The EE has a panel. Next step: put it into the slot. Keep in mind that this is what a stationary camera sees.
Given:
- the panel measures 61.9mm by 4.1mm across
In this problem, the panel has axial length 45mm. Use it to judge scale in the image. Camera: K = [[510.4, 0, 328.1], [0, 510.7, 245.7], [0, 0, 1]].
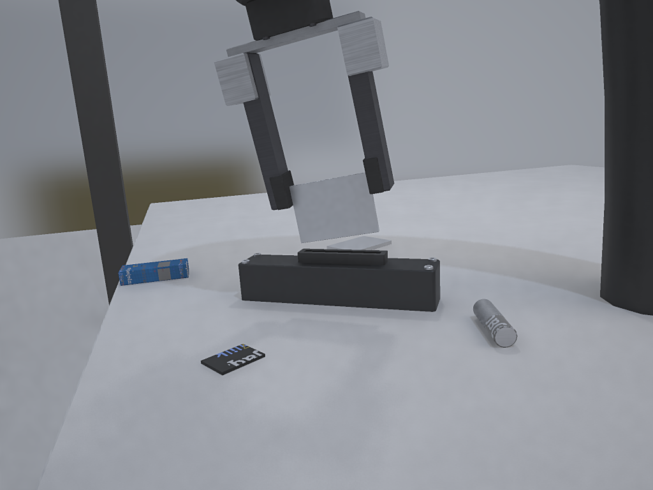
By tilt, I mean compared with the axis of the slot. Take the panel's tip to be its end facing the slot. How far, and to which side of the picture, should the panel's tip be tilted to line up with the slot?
8° to the left
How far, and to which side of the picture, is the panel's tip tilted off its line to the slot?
8° to the right
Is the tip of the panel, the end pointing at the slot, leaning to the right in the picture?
Yes
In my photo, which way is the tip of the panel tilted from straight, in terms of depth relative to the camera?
Toward the camera
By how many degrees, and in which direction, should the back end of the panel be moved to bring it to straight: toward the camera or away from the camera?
3°, toward the camera
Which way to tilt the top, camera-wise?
Toward the camera.
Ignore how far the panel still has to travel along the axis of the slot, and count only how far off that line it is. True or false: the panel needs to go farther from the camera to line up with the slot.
True
